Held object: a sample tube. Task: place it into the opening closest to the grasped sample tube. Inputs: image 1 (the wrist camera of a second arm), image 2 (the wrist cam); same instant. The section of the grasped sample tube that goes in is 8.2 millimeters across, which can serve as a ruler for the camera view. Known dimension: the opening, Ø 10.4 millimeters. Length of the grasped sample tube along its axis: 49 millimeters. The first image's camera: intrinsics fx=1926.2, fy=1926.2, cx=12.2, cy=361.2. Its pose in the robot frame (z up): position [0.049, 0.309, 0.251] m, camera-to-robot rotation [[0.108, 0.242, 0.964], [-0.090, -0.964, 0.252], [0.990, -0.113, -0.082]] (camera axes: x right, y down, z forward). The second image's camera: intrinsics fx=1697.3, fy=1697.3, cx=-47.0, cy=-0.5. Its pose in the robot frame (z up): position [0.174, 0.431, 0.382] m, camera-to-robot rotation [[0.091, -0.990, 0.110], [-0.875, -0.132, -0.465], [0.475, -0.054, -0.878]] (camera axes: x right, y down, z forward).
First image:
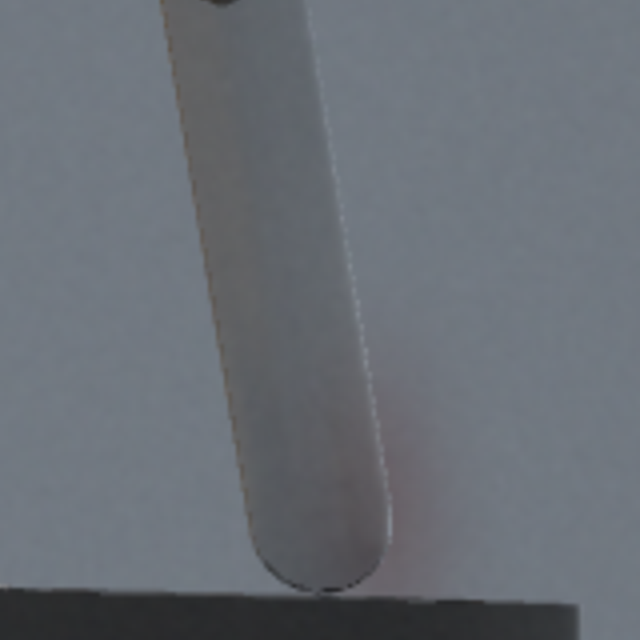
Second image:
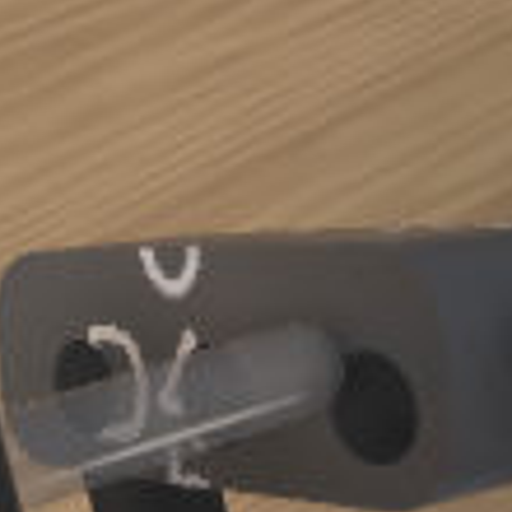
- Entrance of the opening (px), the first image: [410, 599]
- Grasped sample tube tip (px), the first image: [331, 590]
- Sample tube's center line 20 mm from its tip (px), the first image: [274, 248]
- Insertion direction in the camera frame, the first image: [-0.03, 0.99, -0.11]
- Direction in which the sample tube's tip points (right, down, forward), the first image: [0.17, 0.99, 0.03]
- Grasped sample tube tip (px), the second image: [333, 357]
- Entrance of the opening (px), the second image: [371, 407]
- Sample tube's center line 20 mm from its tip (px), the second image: [152, 415]
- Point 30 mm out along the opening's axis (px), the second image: [123, 458]
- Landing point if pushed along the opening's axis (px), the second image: [335, 357]
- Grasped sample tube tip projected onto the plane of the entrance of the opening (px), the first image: [331, 596]
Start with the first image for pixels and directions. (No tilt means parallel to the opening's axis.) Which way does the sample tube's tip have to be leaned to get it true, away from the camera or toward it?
Toward
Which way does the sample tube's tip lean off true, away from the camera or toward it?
Away
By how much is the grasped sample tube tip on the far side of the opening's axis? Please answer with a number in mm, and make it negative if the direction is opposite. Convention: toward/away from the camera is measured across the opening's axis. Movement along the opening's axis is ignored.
4
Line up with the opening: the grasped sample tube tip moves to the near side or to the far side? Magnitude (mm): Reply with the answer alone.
Near side, 4 mm
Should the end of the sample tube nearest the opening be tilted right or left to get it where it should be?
left
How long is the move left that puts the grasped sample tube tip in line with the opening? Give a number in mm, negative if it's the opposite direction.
-4
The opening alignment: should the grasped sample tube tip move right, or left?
Right
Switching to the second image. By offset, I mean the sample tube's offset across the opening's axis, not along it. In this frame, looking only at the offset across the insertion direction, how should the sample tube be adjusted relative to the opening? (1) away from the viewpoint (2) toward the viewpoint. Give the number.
2
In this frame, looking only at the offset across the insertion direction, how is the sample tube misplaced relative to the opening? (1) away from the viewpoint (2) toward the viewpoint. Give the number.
1
